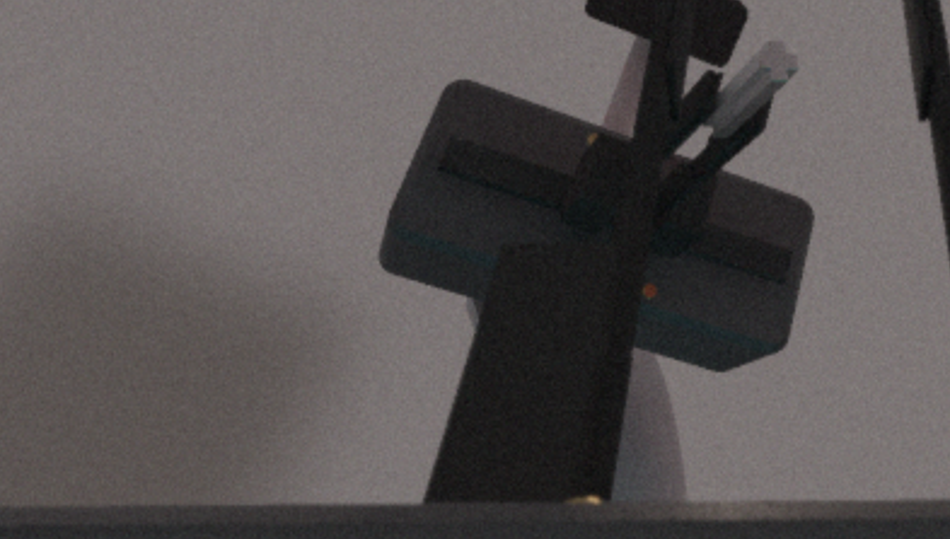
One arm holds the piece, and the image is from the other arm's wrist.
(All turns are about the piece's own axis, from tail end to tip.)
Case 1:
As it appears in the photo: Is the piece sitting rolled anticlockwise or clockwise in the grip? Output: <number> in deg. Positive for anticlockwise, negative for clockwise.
+19
